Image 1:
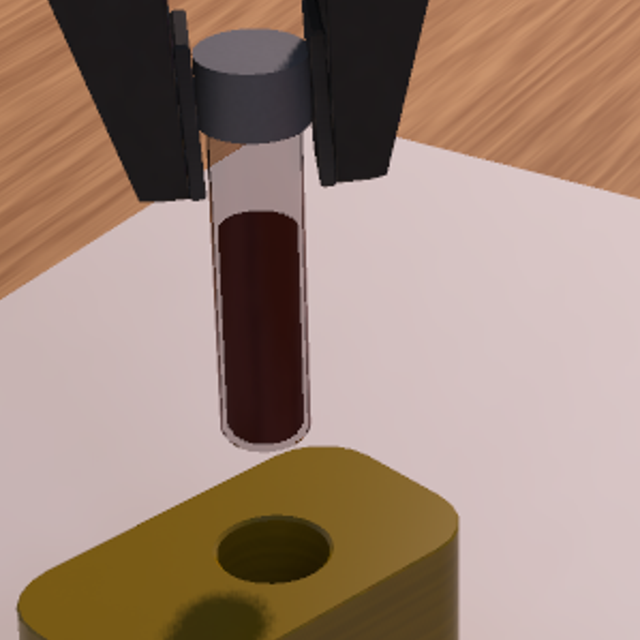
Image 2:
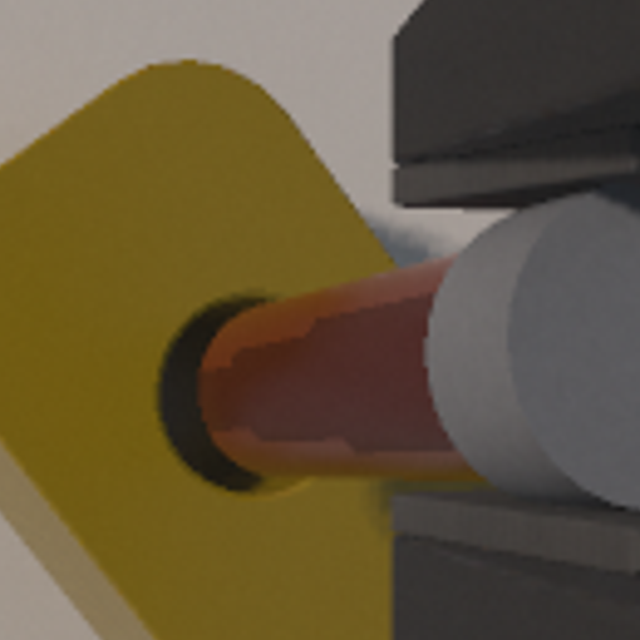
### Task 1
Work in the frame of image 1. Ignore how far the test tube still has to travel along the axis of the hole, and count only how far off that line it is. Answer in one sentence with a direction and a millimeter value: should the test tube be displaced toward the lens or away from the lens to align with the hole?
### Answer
It should be displaced 3.8 mm toward the lens.

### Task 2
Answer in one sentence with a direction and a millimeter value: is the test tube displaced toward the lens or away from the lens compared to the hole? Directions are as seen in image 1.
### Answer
It is displaced 3.8 mm away from the lens.

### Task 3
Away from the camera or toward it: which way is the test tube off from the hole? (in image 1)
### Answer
away
